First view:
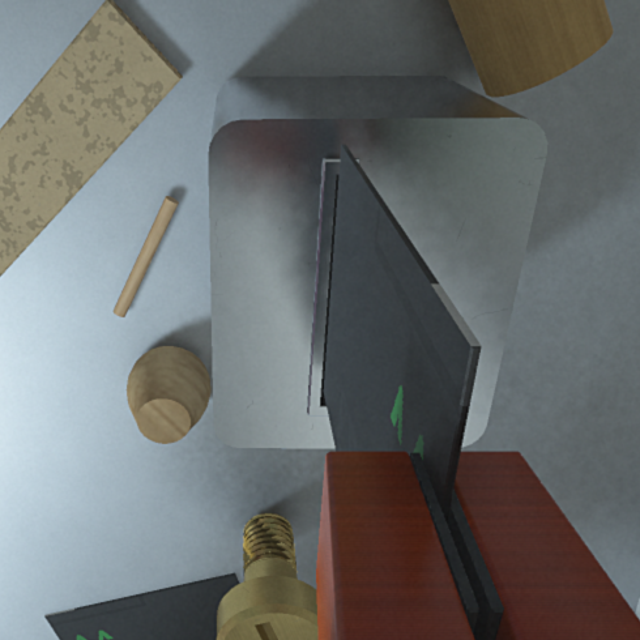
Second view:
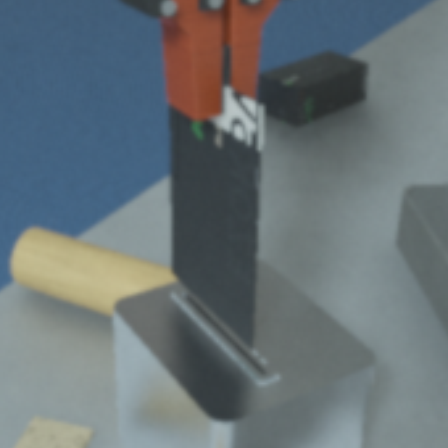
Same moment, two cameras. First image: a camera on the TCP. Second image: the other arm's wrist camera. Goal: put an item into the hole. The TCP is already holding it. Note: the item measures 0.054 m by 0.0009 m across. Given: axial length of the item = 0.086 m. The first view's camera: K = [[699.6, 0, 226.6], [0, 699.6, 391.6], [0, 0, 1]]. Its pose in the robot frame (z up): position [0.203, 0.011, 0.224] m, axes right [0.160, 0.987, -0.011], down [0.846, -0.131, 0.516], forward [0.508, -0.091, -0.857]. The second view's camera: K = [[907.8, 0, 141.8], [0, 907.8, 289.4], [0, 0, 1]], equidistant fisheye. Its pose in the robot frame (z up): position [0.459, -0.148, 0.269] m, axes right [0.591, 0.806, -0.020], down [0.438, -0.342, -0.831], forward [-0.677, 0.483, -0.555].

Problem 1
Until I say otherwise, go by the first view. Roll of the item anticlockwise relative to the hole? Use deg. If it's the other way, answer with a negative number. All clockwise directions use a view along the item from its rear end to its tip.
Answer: 0
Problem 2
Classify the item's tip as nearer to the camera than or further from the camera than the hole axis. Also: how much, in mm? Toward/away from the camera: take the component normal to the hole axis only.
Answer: Nearer, 7 mm
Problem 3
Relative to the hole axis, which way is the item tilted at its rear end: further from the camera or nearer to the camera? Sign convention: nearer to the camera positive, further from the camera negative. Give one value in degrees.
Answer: 1
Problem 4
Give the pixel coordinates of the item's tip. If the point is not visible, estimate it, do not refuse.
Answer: (333, 279)
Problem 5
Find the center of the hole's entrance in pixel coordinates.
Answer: (331, 301)
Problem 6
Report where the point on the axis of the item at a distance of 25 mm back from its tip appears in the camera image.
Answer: (349, 330)
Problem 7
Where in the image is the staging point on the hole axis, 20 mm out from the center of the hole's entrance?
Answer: (343, 342)
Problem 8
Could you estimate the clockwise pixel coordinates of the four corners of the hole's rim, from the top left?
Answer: (336, 176), (346, 176), (327, 405), (319, 405)
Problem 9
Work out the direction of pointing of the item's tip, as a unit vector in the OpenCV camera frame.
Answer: [0.01, -0.50, 0.86]
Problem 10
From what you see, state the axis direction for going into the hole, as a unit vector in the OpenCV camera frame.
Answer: [0.01, -0.52, 0.86]
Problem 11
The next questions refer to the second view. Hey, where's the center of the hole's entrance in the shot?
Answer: (222, 331)
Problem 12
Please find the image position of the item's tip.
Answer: (210, 309)
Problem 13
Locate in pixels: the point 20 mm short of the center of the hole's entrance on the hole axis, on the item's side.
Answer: (223, 283)
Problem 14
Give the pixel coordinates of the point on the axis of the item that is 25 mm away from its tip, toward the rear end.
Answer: (210, 248)
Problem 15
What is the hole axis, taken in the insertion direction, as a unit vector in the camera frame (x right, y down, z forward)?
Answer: [0.02, 0.83, 0.56]
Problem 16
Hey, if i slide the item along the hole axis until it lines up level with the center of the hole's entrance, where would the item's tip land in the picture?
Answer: (209, 321)
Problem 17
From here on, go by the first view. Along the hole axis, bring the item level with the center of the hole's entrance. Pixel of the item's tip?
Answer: (330, 270)
